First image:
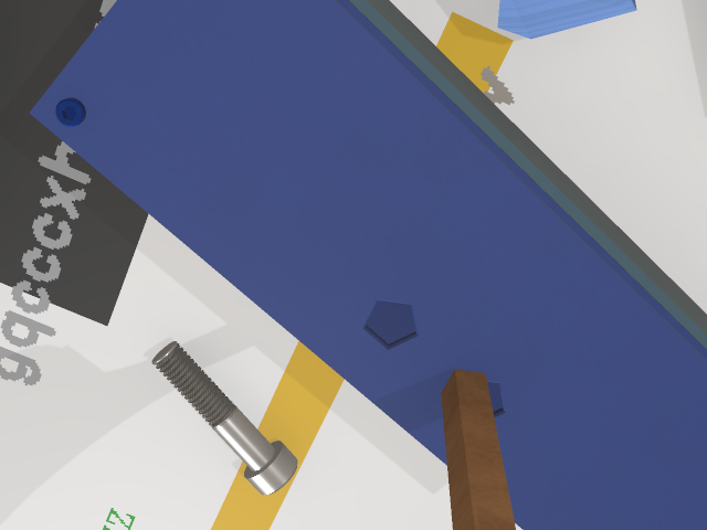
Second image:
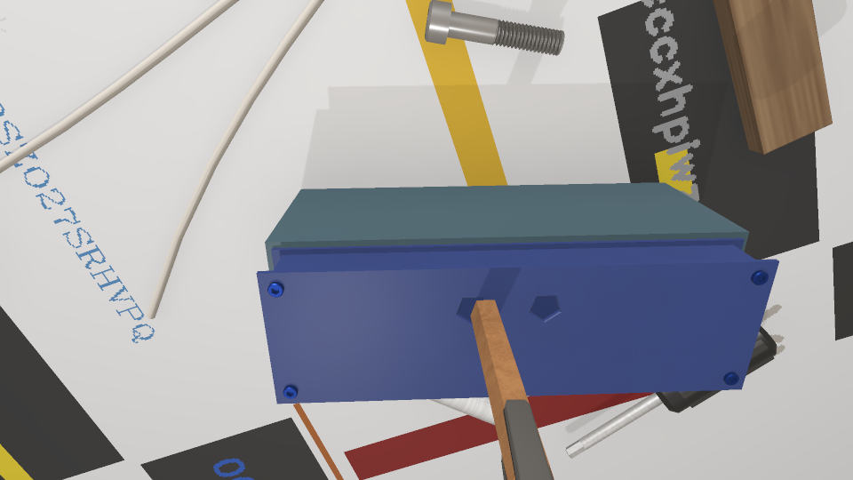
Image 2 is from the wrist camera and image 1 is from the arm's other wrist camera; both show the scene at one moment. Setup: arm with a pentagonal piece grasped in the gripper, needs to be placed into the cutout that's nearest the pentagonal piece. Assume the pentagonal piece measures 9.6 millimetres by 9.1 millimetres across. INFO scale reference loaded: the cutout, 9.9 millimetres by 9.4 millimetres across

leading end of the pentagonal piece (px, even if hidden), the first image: [466, 388]
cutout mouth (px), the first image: [480, 401]
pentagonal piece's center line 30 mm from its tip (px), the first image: [479, 480]
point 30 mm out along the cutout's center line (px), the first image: [497, 494]
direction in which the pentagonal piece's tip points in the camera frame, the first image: [0.05, -0.36, 0.93]
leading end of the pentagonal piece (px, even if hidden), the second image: [485, 310]
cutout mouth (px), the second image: [472, 310]
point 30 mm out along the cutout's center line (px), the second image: [486, 367]
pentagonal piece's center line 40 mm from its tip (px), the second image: [508, 391]
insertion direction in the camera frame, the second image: [-0.04, -0.39, 0.92]
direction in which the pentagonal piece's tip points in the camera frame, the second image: [-0.04, -0.38, 0.92]
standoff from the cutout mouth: 0.2 mm
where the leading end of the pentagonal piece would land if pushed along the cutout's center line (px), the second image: [484, 310]
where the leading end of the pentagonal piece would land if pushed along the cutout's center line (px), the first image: [466, 387]
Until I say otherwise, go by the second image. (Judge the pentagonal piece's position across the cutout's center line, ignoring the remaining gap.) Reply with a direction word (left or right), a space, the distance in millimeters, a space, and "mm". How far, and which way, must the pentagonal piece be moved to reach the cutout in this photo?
left 3.9 mm
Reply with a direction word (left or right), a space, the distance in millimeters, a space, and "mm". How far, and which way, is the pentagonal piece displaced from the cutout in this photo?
right 3.9 mm
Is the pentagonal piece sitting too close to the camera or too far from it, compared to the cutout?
Too far
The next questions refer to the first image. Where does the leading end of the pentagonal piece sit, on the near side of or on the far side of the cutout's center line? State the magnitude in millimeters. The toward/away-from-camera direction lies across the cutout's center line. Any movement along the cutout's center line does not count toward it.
near side, 3.4 mm
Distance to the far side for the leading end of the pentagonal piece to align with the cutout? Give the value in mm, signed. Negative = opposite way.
3.4
